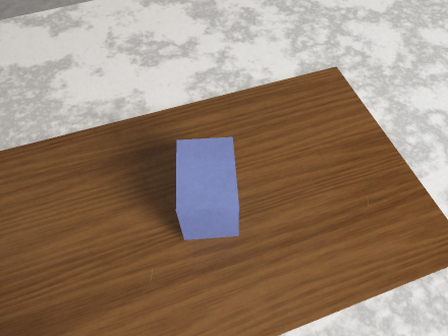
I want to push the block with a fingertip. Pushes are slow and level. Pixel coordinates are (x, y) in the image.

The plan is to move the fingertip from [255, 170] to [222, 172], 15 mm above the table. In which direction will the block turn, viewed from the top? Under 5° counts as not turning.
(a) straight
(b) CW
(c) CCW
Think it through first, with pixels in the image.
In the image, it goes mostly left.
The center of mass is at [208, 189]. Projected to the push's height, it's at [209, 194].
The push's line passes above the center of mass.
Pushing left, above the center of mass, turns it counterclockwise.
Answer: c
